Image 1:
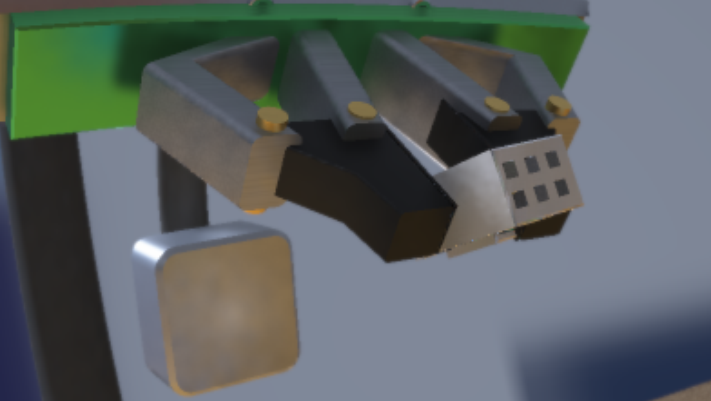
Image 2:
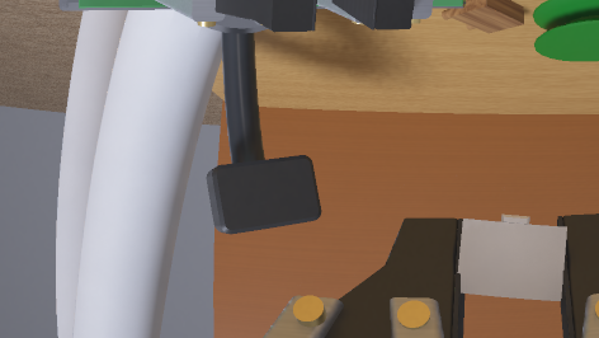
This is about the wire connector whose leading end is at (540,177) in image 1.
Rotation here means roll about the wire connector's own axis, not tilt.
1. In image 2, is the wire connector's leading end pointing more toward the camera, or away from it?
Away

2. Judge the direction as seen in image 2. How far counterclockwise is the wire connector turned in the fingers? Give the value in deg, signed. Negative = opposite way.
-7

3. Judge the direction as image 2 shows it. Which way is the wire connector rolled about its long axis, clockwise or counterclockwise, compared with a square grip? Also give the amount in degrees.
Clockwise, 7°

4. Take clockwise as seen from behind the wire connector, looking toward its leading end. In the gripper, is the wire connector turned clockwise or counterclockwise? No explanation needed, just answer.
Clockwise
